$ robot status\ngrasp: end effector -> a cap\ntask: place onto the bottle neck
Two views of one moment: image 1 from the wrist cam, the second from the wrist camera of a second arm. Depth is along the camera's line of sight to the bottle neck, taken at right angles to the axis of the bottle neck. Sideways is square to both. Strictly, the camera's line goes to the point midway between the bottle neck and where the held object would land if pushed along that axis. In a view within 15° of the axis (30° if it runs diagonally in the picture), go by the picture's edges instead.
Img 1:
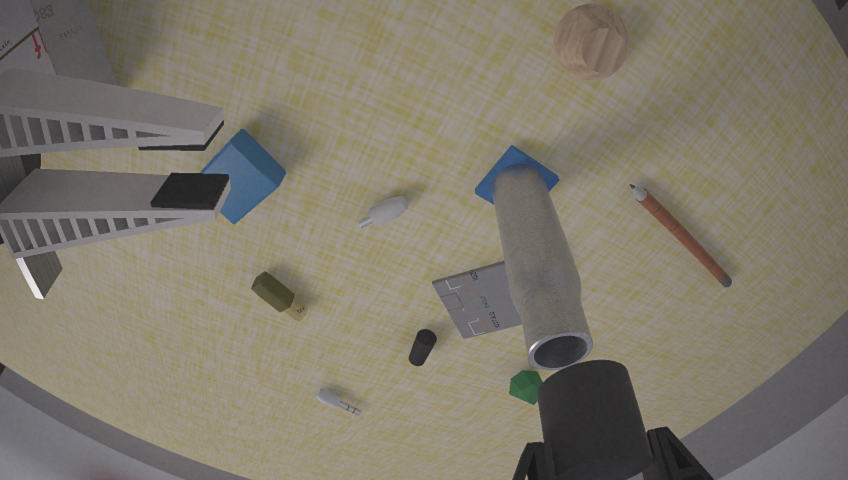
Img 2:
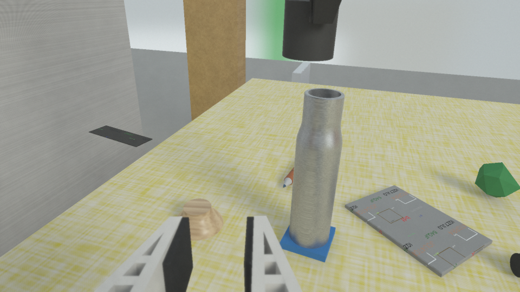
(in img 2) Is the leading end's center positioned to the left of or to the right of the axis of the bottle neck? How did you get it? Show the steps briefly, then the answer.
Leading end at (307, 56), bottle neck at (324, 93)
Gap along the axis ≈ 22.0 mm
Pushed straight on, it lands at (304, 93)
Its miss has a component of 20.0 px left
Scale that way ≈ 1.67 px/mm
Offset = 20.0 / 1.67 = 12.0 mm
Final answer: left
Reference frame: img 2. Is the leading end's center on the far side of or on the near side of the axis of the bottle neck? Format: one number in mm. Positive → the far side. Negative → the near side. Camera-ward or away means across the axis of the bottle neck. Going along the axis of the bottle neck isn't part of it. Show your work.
Img 2: leading end at (307, 56), bottle neck at (324, 93)
Img 1: leading end at (583, 386), bottle neck at (560, 352)
Let g be the gap along the axis, d the offset away from img 2's camera, and s the offset to the right in img 2
s ≈ -12.0 mm
In img 2 it looks 19.9 mm out along the axis: 0.96 g + 0.27 d + 0.01 s = 19.9
In img 1 it looks 4.5 mm across the axis (right is positive): 0.77 d - 0.64 s = 4.5
Solving: g = 22.0 mm, d = -4.1 mm
Final answer: -4.1
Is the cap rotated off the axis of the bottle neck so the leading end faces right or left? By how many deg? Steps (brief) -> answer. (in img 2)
Leading end at (307, 56)
10 mm back along its center line: (308, 38)
If it were straight, that would be at (308, 38)
The difference has a component of 0.0 px right
At about 1.8 px/mm, that's 0.0 / 1.8 = 0.0 mm
Its tail end leans asin(0.0 / 10) = 0° that way
Final answer: 0°
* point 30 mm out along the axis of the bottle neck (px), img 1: (576, 427)
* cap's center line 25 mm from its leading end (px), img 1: (599, 460)
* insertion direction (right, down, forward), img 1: [0.02, -0.63, 0.78]
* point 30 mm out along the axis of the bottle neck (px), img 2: (330, 42)
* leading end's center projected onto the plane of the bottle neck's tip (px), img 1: (569, 330)
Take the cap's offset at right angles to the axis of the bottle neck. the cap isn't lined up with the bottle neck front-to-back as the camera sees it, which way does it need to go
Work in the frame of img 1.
back, away from the camera
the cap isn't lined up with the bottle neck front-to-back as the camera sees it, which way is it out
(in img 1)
forward, toward the camera
